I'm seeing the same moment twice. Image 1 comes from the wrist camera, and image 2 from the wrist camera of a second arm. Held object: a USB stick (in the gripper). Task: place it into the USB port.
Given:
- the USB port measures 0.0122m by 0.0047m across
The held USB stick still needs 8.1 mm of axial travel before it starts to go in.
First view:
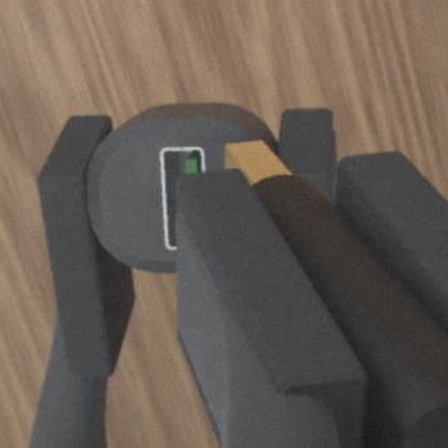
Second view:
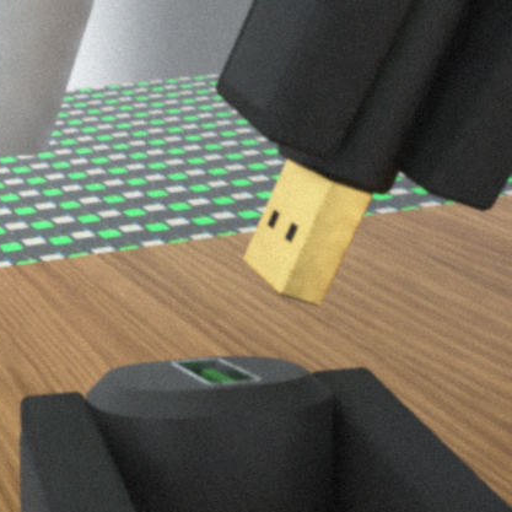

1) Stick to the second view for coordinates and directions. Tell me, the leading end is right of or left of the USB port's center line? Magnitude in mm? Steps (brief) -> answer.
Leading end at (279, 282), USB port at (213, 370)
Gap along the axis ≈ 8.1 mm
Pushed straight in, it lands at (281, 359)
Its miss has a component of 68.0 px right
Scale that way ≈ 10.14 px/mm
Offset = 68.0 / 10.14 = 6.7 mm
=> right, 6.7 mm
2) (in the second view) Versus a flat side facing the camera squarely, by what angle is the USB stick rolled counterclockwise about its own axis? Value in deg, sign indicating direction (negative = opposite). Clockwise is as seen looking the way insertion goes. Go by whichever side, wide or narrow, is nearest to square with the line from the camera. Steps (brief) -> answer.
Across its leading end, its midline runs from (259, 276) to (298, 288)
Square to the camera, that would run from (258, 274) to (300, 291)
So it's rolled about 25° counterclockwise
=> 25
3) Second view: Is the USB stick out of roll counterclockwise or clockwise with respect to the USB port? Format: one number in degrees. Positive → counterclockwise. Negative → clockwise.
-1
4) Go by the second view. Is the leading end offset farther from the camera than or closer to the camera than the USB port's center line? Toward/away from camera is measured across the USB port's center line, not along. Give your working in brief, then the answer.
The second view: leading end at (279, 282), USB port at (213, 370)
The first view: leading end at (244, 190), USB port at (184, 198)
Let g be the gap along the axis, d the offset away from the second view's camera, and s the offset to the right in the second view
s ≈ 6.7 mm
In the second view it looks 9.0 mm out along the axis: 0.98 g + 0.2 d - 0.01 s = 9.0
In the first view it looks -4.7 mm out along the axis: 0.25 g - 0.93 d - 0.28 s = -4.7
Solving: g = 8.2 mm, d = 5.2 mm
=> farther
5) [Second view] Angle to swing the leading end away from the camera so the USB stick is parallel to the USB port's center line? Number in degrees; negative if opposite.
-5
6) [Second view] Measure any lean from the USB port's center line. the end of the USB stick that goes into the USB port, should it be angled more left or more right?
right
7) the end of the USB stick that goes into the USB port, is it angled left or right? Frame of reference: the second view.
left
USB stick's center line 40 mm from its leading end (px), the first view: (390, 389)
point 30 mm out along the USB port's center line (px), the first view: (139, 262)
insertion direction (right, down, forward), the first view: [0.31, -0.11, 0.94]
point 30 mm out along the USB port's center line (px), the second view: (202, 70)
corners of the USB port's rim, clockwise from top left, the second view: (173, 362), (215, 359), (258, 380), (210, 384)
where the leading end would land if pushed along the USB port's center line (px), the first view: (250, 177)
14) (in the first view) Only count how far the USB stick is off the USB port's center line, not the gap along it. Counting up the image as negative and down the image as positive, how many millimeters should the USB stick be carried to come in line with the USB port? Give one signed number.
+3.3 mm
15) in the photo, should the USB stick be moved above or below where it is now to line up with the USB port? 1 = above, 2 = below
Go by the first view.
2
